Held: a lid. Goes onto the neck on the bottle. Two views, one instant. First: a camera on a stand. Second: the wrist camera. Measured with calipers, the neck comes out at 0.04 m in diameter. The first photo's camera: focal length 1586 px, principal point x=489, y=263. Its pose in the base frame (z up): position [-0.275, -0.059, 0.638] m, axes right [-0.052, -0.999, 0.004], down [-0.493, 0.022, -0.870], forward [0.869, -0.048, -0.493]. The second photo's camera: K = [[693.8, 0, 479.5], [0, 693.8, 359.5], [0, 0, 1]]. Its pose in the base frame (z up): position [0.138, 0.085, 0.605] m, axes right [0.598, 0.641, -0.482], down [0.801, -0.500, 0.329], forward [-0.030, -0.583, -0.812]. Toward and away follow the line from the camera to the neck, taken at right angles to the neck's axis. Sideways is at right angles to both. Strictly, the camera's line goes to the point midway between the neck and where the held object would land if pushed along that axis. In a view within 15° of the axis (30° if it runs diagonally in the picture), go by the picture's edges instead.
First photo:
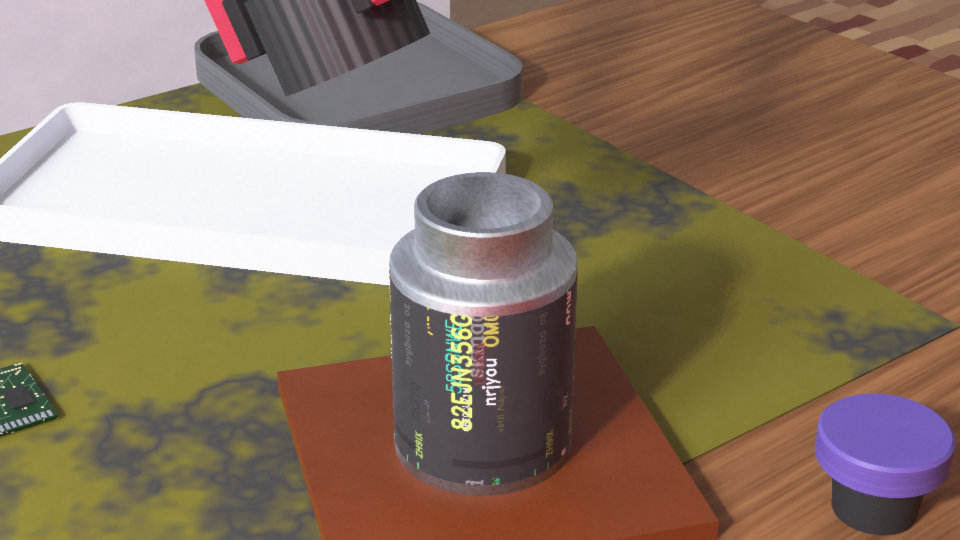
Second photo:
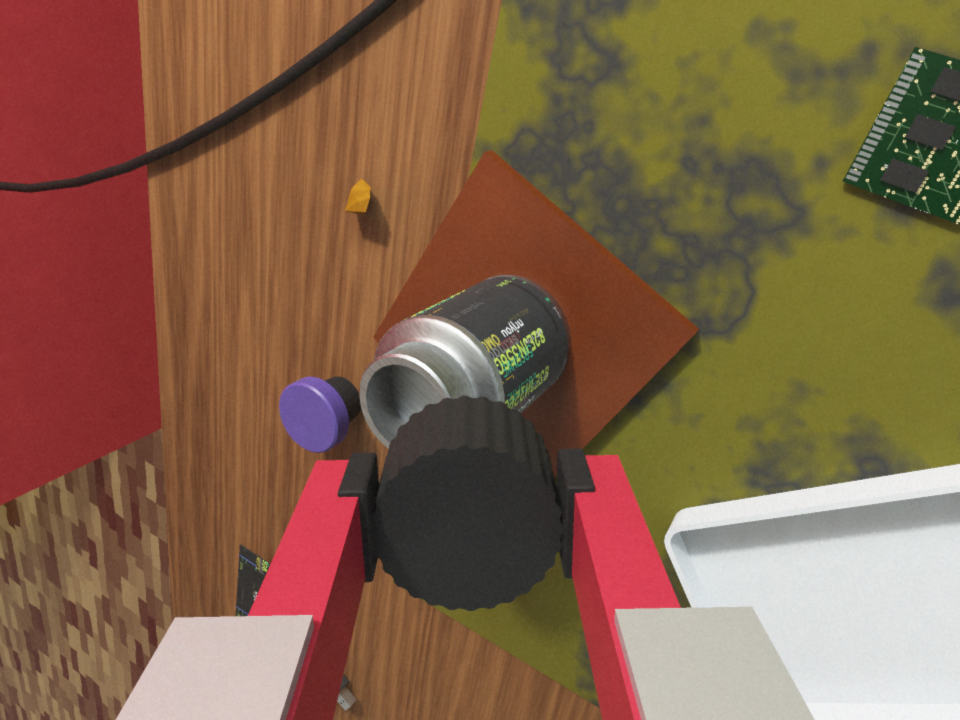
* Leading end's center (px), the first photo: x=358, y=64
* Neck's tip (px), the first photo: x=483, y=201
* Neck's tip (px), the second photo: x=404, y=409
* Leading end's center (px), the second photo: x=468, y=471
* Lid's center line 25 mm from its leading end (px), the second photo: x=467, y=523
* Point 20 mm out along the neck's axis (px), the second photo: x=368, y=433
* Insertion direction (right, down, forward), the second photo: [0.48, -0.33, 0.81]
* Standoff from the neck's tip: 32.0 mm
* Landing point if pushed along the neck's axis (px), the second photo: x=518, y=424
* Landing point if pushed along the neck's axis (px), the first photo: x=362, y=164
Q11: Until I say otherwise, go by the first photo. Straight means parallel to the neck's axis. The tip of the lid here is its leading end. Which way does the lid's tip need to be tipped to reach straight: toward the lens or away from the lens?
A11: Away from the lens, by 19°.
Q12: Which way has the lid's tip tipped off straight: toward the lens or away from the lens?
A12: Toward the lens, by 19°.
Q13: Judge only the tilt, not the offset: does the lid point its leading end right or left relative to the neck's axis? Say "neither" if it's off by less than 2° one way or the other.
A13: Right
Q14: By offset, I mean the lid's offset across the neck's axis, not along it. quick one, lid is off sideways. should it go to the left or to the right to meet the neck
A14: to the right
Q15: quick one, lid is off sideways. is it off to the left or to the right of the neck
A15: to the left
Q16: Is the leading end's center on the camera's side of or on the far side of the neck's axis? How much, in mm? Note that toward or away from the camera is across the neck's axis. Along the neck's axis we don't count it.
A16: Far side, 25.9 mm
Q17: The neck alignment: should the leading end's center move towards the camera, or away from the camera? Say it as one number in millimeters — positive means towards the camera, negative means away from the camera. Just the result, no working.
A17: 25.9
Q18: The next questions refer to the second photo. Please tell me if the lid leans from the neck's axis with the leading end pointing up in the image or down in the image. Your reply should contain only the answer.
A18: Up
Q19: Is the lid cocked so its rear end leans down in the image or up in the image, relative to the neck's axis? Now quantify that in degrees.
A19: Down, 19°
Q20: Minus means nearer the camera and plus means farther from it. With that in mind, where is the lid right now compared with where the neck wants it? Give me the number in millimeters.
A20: -34.5 mm
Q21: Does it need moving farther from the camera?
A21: Yes.
